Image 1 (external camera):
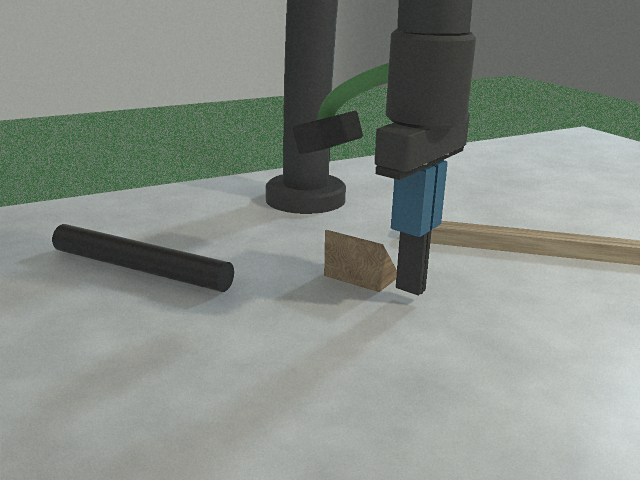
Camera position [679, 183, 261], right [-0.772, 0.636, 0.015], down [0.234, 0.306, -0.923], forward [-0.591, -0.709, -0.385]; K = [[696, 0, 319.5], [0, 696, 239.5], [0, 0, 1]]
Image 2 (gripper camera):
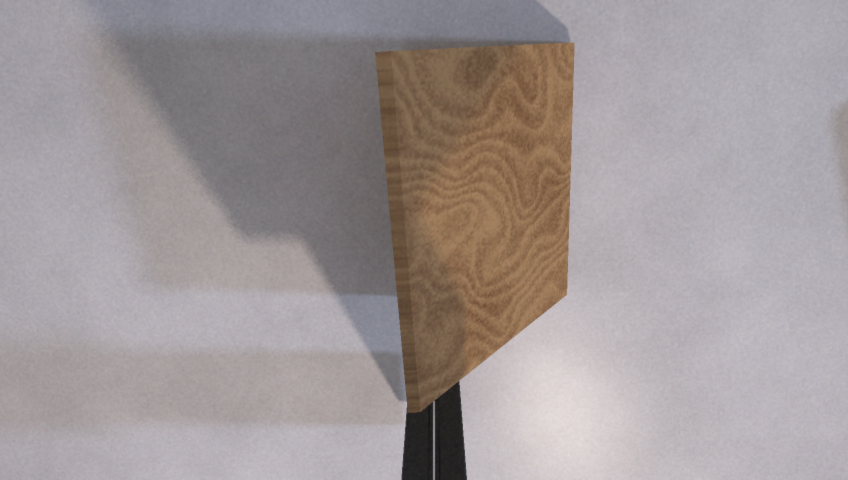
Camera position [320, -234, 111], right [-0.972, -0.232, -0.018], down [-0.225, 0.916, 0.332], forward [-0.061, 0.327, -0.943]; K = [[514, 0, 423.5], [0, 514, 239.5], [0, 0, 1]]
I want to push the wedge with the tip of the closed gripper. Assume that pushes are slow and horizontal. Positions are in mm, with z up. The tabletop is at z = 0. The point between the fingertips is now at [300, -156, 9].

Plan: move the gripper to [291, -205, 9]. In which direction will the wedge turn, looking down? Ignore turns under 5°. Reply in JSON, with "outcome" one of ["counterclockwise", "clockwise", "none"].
{"outcome": "counterclockwise"}

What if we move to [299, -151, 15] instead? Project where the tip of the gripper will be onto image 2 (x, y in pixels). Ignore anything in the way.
[435, 449]

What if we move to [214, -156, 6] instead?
[761, 473]
